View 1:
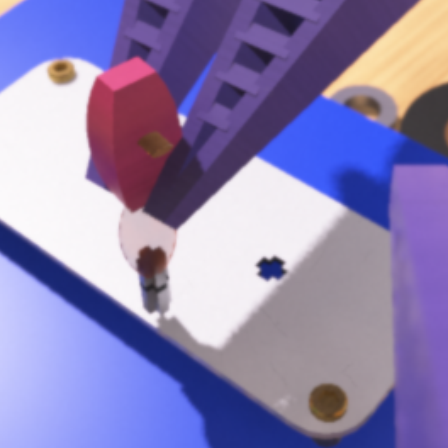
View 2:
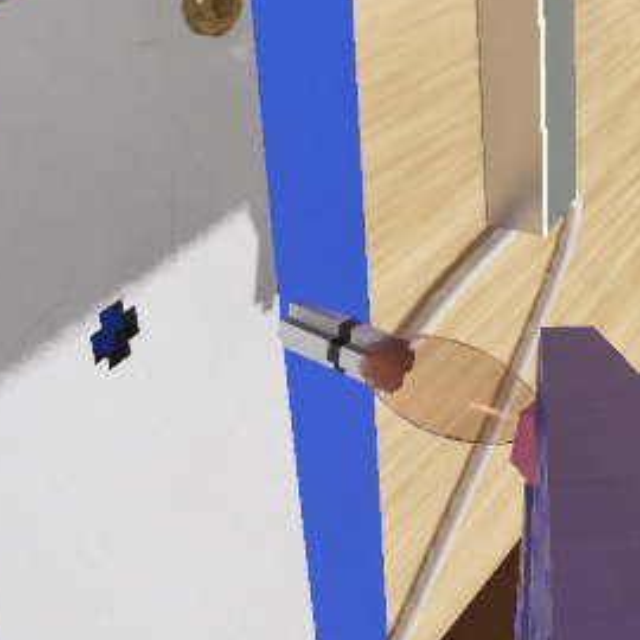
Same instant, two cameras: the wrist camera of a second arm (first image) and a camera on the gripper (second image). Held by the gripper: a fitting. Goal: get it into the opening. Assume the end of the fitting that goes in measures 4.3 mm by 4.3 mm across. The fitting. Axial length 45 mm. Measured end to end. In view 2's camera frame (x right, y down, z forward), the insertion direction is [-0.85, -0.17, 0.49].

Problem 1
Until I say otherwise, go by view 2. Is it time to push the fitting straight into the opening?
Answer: No. Swing the fitting's rear end 5° up in the image, pivoting on its tip. Roll it 13° counterclockwise, as seen from its rear end. Move the fitting 5.5 mm down in the image and 19.3 mm towards the camera. Then slide it straight in.

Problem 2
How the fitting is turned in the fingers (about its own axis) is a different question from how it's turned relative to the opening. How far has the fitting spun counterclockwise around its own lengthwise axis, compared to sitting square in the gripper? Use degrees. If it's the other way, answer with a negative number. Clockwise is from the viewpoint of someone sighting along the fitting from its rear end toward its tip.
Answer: -14
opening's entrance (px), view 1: (271, 268)
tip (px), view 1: (157, 305)
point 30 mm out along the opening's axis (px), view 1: (269, 141)
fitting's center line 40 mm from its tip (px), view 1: (130, 105)
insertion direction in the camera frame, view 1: [0.04, 0.69, 0.72]
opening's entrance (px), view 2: (115, 334)
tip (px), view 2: (292, 322)
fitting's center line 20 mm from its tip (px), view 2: (490, 405)
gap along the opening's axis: 2.9 mm
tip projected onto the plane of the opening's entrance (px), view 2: (266, 314)
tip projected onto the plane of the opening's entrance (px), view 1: (159, 315)

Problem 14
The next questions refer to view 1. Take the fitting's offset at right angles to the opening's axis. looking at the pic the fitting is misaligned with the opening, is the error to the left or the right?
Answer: to the left

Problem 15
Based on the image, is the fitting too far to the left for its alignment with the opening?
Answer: Yes
